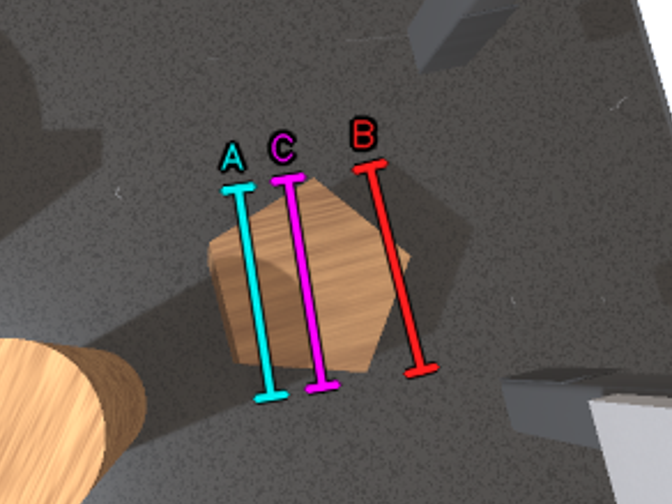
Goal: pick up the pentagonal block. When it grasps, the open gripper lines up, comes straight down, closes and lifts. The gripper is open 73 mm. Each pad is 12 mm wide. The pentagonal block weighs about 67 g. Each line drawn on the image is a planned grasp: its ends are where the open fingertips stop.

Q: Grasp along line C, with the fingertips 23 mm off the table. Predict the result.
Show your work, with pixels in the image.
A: Open fingertips: (288, 179) and (322, 386)
Way in: clear.
The fingers overlap it by 18 mm from their tips.
Width at the pads: 62 mm
Once gripped, the pads press on it about 5° from head-on.
Weight: about 67 g
Center of mass: (298, 288), 3 mm horizontally from the middle of where it's gripped
The pads can hold that.
Answer: It's held firmly, and lifts cleanly.
